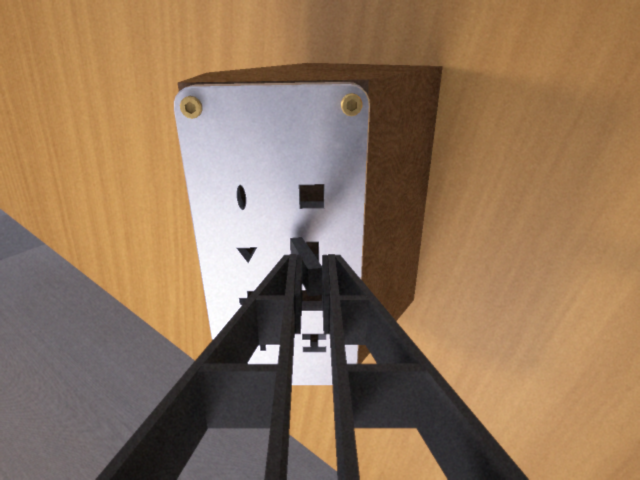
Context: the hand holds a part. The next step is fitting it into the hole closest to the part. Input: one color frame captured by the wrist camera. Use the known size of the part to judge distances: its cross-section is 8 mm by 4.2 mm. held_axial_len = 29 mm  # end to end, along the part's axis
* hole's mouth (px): [312, 252]
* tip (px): [296, 248]
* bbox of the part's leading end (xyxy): [289, 236, 302, 260]
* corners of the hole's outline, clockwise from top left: [306, 241], [319, 241], [319, 262], [306, 262]
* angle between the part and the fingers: 16 degrees
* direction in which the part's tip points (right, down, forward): [-0.22, -0.30, 0.93]
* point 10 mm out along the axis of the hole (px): [312, 266]
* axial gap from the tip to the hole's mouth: 2 mm
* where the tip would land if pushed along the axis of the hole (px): [296, 245]
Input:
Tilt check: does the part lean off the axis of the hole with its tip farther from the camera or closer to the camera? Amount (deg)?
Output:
10 degrees farther
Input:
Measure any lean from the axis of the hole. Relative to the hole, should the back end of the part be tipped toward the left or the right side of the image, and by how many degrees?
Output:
Toward the left side, 12 degrees
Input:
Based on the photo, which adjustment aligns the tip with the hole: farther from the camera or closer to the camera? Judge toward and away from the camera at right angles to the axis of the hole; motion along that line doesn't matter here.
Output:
farther
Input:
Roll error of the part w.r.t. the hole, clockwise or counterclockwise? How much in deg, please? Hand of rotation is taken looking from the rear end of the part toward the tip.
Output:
1 degree clockwise
